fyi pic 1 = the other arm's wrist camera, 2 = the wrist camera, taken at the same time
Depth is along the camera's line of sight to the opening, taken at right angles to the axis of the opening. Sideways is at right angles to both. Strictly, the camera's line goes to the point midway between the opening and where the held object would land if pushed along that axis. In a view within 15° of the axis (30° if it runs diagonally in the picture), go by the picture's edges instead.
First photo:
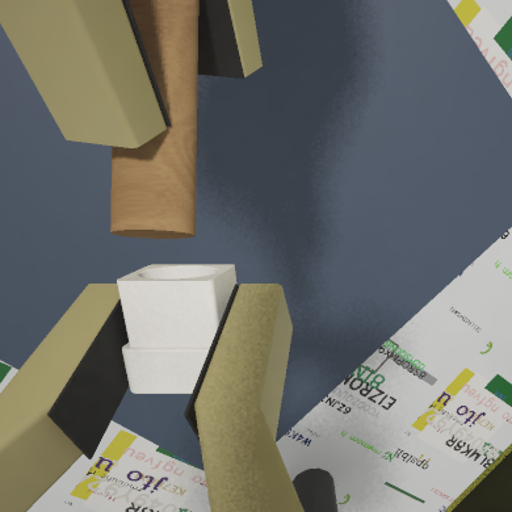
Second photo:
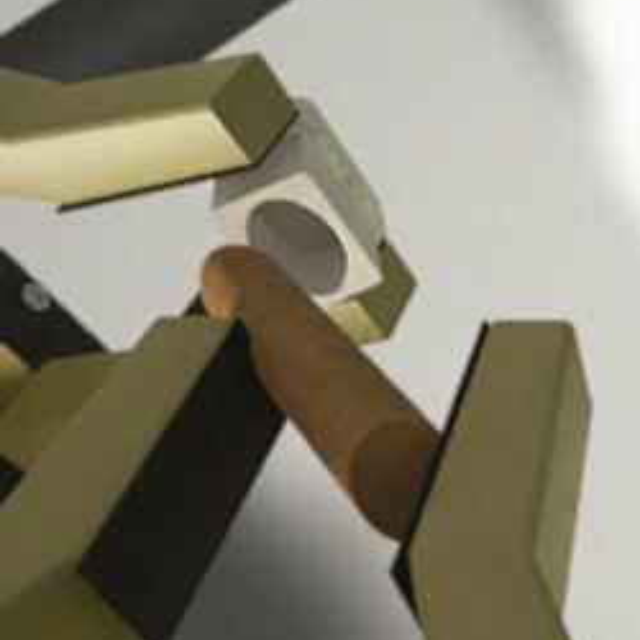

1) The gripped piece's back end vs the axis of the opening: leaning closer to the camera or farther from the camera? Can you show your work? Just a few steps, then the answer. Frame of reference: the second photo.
Tip at (252, 298)
50 mm back along its center line: (406, 477)
If it were straight, that would be at (239, 573)
The difference has a component of 68.7 px closer to the camera
At about 7.83 px/mm, that's 68.7 / 7.83 = 8.8 mm
Its back end leans asin(8.8 / 50) = 10° that way, so its tip points farther from the camera
So: Closer
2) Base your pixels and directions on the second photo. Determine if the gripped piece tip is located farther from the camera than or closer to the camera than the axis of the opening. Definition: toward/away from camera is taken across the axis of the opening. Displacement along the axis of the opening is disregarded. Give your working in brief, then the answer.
The second photo: tip at (252, 298), opening at (299, 249)
The first photo: tip at (153, 234), opening at (179, 272)
Let g be the gap along the axis, d the offset away from the second photo's camera, and s the offset to the right in the second photo
s ≈ -5.5 mm
In the second photo it looks 6.6 mm out along the axis: 0.47 g + 0.88 d + 0.03 s = 6.6
In the first photo it looks 7.5 mm out along the axis: 0.98 g - 0.19 d + 0.11 s = 7.5
Solving: g = 8.8 mm, d = 3.0 mm
So: Farther
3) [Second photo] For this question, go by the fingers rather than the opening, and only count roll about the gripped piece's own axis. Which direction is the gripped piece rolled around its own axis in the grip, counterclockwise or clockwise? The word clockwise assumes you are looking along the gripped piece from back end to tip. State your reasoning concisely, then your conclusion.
Across its tip, its midline runs from (213, 318) to (290, 278)
Square in the fingers, that would run from (208, 310) to (294, 286)
So it's rolled about 13° counterclockwise
So: Counterclockwise
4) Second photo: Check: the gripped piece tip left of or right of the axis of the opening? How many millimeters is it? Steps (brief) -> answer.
Tip at (252, 298), opening at (299, 249)
Gap along the axis ≈ 8.9 mm
Pushed straight in, it lands at (254, 264)
Its miss has a component of 45.8 px left
Scale that way ≈ 8.35 px/mm
Offset = 45.8 / 8.35 = 5.5 mm
So: Left, 5.5 mm
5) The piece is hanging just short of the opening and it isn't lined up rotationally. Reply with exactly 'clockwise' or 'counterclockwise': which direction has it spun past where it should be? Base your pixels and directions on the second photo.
clockwise
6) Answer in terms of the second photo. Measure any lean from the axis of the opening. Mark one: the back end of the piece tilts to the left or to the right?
right
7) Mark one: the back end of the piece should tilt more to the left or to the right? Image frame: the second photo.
left
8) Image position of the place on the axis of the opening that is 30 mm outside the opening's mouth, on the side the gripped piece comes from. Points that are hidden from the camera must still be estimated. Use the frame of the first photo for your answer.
(154, 117)
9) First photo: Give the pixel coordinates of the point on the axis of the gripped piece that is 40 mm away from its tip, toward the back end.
(156, 25)
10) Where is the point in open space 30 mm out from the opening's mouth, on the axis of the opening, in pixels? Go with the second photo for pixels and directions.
(302, 372)
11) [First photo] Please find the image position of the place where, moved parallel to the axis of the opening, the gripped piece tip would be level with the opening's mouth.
(161, 279)
